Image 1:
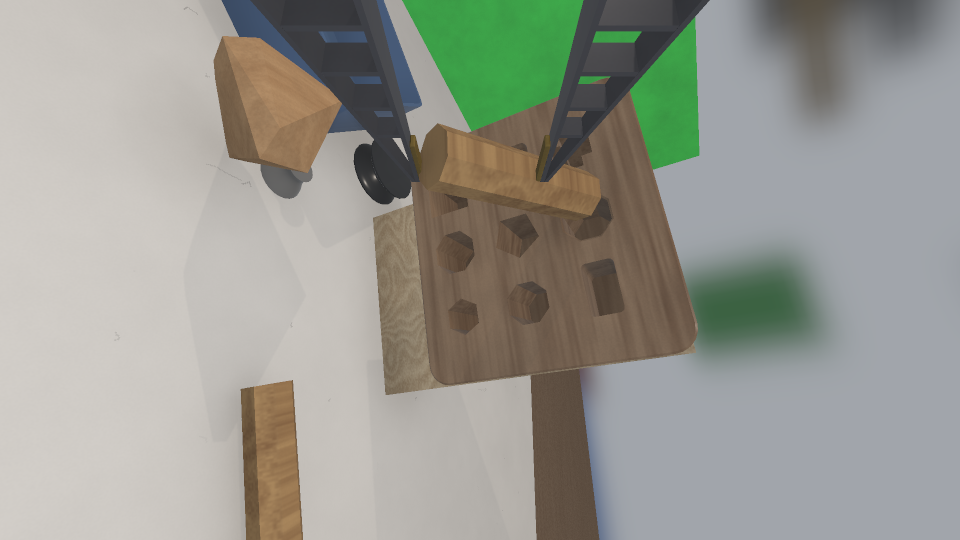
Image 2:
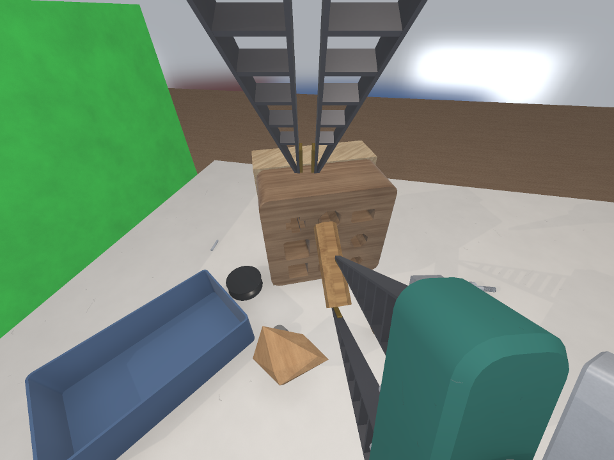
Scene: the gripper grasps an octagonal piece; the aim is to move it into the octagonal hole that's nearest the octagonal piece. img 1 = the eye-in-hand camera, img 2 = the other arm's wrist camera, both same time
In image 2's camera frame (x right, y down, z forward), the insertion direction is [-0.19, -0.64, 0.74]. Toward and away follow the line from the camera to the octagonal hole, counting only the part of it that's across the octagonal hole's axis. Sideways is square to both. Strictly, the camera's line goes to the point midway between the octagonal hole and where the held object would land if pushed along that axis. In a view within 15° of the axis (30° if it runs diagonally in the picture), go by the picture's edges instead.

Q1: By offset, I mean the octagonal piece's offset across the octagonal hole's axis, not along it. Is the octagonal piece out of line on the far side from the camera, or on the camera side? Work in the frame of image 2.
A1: On the camera side, 3.0 mm.
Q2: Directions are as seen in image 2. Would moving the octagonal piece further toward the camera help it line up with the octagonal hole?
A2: No
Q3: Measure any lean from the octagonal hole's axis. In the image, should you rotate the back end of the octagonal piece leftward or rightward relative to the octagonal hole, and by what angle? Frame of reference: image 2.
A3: Rightward, 12°
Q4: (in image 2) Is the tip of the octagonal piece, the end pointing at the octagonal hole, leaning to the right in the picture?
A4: Yes
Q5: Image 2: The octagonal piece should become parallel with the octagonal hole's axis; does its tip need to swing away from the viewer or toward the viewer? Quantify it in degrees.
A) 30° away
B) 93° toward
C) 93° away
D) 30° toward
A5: A
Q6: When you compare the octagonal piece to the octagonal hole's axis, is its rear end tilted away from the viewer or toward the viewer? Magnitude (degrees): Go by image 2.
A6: 30° away
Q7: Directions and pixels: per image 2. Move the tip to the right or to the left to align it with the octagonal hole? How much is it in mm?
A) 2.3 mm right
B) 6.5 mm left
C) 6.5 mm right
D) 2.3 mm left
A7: C
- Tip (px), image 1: (581, 196)
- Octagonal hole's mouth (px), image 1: (585, 215)
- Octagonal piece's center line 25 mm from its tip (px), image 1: (541, 185)
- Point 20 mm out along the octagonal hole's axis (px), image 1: (578, 200)
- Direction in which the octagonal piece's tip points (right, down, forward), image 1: [0.82, 0.07, 0.56]
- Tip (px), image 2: (324, 225)
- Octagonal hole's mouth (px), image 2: (330, 220)
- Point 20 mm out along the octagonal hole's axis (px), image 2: (335, 233)
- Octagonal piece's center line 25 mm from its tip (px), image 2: (329, 249)
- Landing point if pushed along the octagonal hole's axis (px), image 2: (323, 221)
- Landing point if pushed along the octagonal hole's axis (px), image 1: (583, 201)
